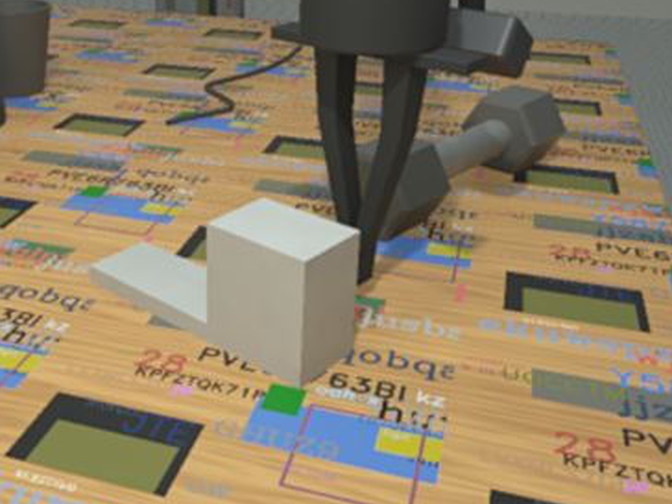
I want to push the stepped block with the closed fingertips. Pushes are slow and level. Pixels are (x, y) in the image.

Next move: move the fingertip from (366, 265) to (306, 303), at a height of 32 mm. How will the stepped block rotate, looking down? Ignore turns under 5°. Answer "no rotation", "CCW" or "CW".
CW
